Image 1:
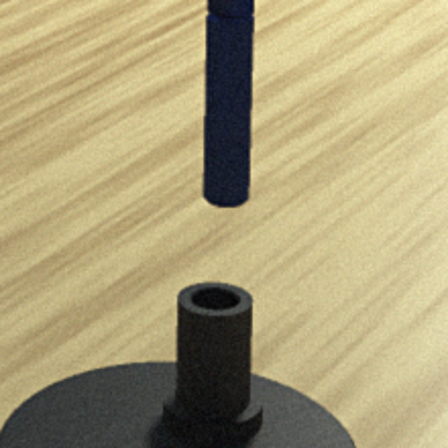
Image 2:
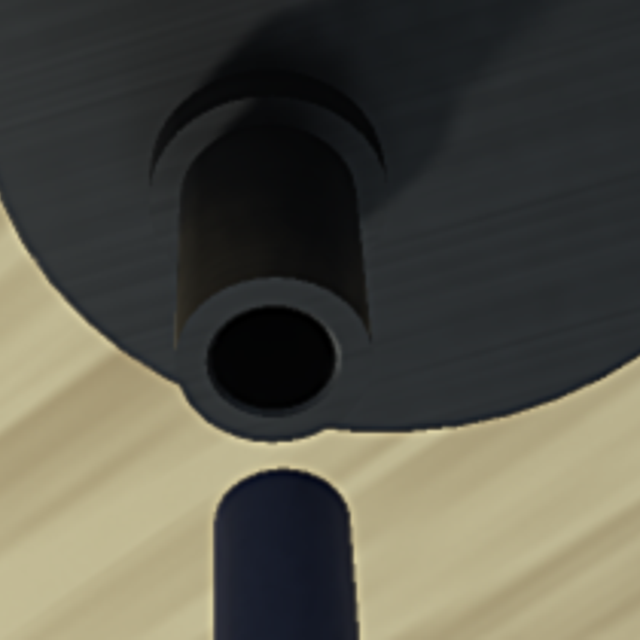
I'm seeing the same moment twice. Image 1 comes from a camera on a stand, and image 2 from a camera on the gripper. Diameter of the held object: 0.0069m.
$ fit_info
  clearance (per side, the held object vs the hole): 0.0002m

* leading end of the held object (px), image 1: x=226, y=200
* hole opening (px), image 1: x=215, y=298
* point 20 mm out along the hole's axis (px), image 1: x=217, y=177
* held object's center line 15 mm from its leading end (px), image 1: x=228, y=105
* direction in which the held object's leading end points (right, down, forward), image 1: [0.02, 0.96, 0.29]
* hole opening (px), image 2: x=273, y=361
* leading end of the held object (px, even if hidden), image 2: x=281, y=514
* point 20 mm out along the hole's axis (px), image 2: x=282, y=601
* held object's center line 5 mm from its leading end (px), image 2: x=284, y=583
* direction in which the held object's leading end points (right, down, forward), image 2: [-0.01, -0.39, 0.92]
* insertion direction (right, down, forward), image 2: [-0.01, -0.39, 0.92]
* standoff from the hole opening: 17.7 mm
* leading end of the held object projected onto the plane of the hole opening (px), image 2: x=274, y=311
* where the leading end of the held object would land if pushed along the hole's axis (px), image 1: x=223, y=308
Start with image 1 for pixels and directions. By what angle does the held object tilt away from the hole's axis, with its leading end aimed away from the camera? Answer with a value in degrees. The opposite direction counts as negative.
0
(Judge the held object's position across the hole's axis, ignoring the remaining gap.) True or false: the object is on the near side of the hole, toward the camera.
True
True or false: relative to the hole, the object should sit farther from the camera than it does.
True
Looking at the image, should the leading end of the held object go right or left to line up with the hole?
left
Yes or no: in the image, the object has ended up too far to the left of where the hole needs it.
No
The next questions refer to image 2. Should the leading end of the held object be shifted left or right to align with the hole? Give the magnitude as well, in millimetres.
0.1 mm left
